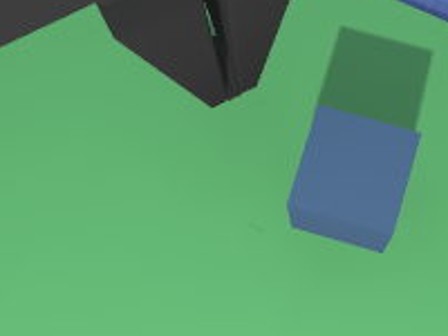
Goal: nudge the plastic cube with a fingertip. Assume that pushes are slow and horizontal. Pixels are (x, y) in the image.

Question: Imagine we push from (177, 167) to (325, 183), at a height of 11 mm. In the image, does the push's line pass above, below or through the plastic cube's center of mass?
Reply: Through it

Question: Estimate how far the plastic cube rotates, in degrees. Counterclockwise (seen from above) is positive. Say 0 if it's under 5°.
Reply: 0
